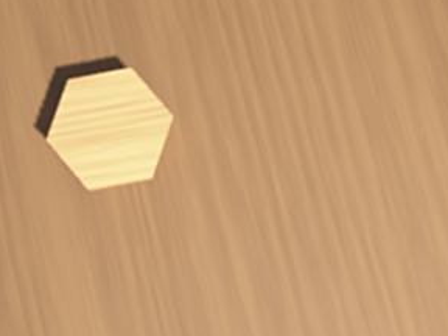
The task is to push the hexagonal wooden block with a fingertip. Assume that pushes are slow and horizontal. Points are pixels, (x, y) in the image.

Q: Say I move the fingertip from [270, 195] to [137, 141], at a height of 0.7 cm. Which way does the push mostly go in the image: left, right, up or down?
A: left

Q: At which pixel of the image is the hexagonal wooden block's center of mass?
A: [110, 130]

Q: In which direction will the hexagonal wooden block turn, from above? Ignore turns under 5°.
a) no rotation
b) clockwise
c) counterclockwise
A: a
